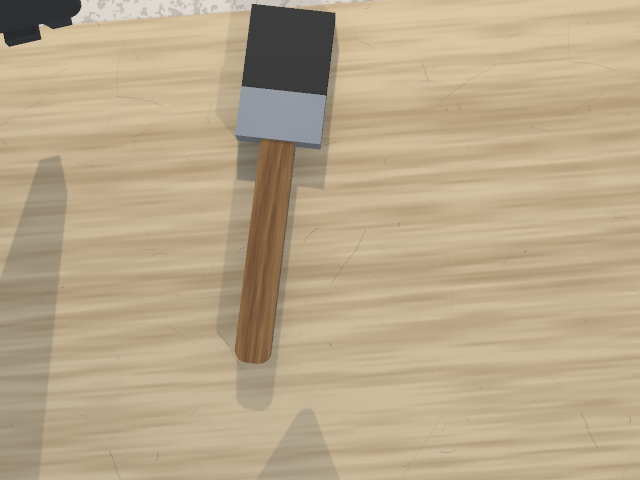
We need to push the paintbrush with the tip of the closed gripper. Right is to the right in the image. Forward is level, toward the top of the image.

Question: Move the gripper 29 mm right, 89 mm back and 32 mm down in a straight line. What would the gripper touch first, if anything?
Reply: Nothing
